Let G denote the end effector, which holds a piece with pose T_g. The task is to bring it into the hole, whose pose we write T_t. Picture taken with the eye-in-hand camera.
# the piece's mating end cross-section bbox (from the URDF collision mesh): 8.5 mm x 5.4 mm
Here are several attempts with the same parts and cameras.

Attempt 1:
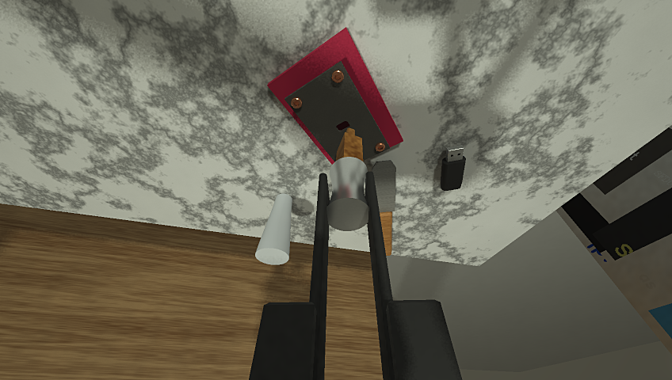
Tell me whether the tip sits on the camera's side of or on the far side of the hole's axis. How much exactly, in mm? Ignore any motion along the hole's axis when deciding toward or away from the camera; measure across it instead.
Camera's side, 2.3 mm
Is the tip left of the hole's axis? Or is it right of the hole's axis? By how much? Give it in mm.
Right, 3.9 mm
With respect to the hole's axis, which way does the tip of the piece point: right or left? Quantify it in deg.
Right, 2 degrees
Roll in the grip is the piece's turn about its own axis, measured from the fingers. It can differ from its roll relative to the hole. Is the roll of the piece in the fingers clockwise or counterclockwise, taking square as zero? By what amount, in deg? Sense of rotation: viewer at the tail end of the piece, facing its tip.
Clockwise, 22 degrees
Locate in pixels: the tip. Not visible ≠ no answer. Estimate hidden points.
(349, 134)
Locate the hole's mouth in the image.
(342, 126)
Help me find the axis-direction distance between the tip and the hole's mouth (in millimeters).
13.1 mm

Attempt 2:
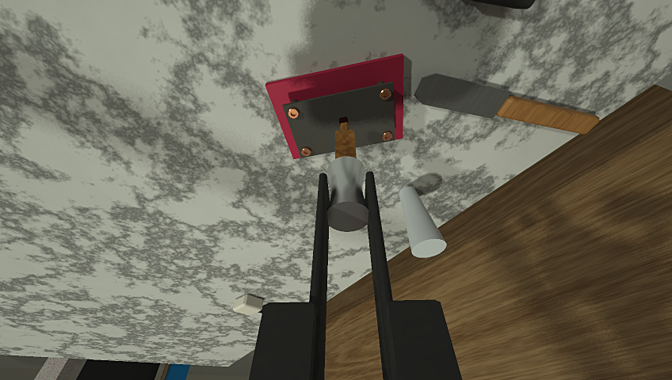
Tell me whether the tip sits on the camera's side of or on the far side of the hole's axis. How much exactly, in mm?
Camera's side, 3.2 mm
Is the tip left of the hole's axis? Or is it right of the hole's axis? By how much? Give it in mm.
Left, 0.2 mm
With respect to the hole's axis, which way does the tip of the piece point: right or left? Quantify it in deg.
Right, 4 degrees
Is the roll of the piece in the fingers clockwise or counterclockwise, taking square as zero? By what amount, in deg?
0 degrees
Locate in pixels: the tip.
(344, 128)
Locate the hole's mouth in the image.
(344, 123)
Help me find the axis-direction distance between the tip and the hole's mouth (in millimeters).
11.7 mm

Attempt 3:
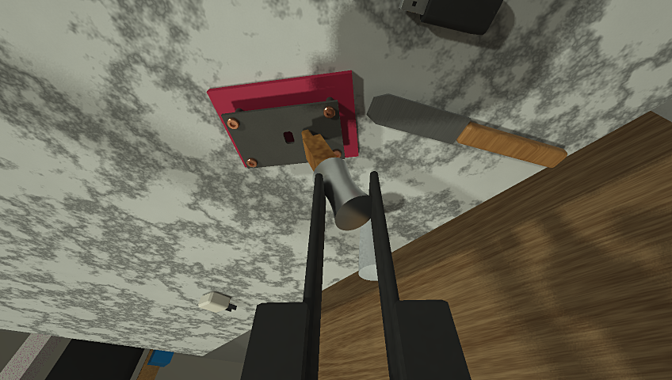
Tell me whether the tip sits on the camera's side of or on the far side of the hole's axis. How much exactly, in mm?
Camera's side, 5.7 mm
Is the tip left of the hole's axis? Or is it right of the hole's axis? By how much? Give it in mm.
Right, 10.1 mm
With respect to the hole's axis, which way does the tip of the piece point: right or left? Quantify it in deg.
Left, 21 degrees
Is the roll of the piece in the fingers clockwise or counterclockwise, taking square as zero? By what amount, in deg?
Counterclockwise, 1 degree
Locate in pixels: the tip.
(306, 135)
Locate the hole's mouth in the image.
(288, 137)
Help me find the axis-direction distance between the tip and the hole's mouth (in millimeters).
1.7 mm

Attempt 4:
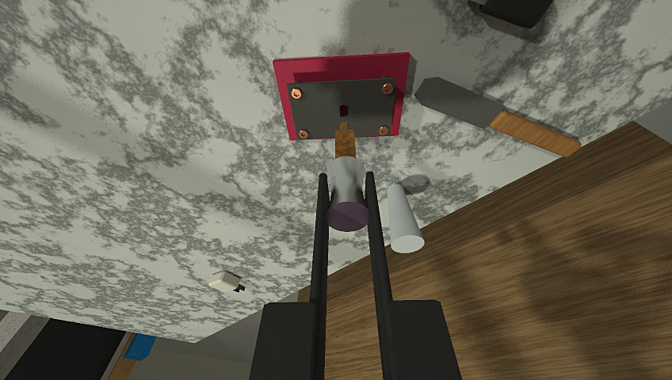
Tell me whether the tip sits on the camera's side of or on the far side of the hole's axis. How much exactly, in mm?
0.0 mm
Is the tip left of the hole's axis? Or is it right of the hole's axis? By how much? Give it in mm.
0.0 mm
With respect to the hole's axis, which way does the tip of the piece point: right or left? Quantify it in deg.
0 degrees
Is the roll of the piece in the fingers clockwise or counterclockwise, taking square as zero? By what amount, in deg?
0 degrees
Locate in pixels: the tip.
(344, 128)
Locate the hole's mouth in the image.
(344, 111)
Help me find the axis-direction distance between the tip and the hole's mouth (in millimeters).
21.8 mm

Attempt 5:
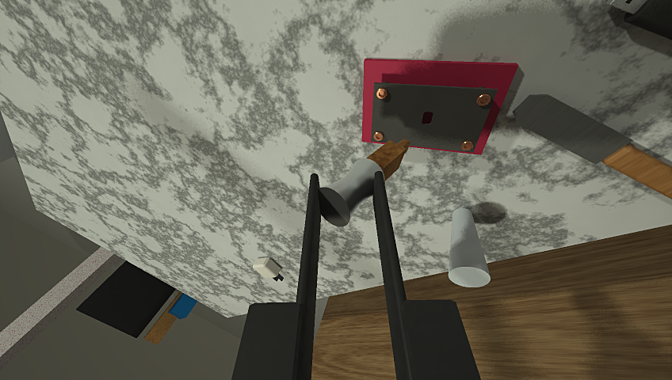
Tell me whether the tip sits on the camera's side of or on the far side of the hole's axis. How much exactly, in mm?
Far side, 6.4 mm
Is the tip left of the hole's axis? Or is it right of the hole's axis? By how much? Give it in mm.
Left, 11.7 mm
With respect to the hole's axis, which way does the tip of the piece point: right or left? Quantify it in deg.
Right, 21 degrees
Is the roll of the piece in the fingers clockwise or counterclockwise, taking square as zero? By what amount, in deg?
Clockwise, 14 degrees
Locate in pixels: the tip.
(404, 145)
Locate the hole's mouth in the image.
(427, 118)
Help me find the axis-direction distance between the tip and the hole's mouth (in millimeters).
23.9 mm

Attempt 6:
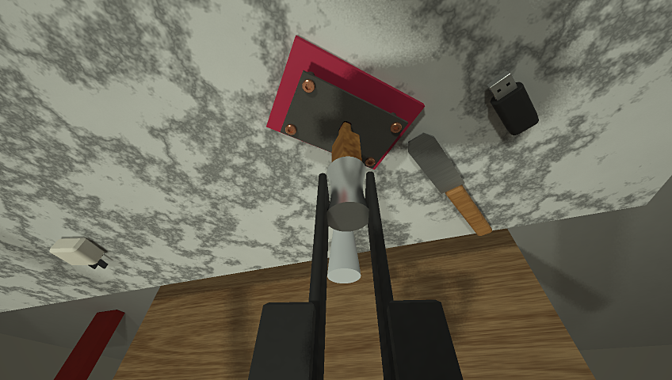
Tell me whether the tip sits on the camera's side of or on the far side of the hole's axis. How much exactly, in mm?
Camera's side, 0.2 mm
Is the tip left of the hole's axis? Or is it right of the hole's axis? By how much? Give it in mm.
Left, 0.2 mm
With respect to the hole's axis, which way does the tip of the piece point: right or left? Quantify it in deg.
0 degrees
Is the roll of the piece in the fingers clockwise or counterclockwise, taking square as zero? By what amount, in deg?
Clockwise, 29 degrees
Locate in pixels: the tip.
(344, 128)
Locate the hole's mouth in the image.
(345, 127)
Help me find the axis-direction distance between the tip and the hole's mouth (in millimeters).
1.0 mm

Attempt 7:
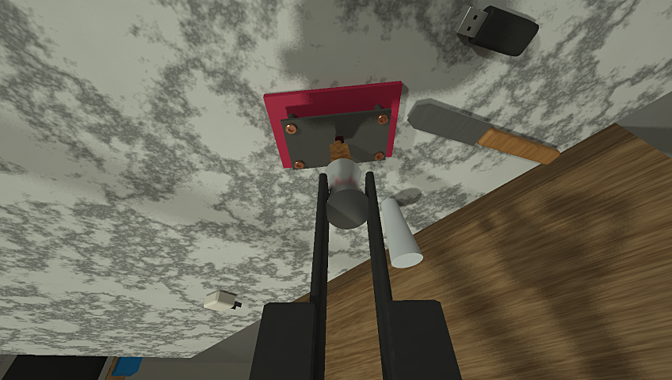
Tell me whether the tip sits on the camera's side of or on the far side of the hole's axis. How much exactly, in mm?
Camera's side, 1.7 mm
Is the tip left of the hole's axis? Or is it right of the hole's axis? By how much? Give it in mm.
Left, 1.8 mm
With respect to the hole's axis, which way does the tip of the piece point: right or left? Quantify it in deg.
0 degrees
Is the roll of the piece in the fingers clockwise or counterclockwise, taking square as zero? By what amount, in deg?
Counterclockwise, 1 degree
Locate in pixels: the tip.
(337, 146)
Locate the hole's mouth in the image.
(339, 141)
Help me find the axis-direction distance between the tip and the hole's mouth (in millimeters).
7.1 mm
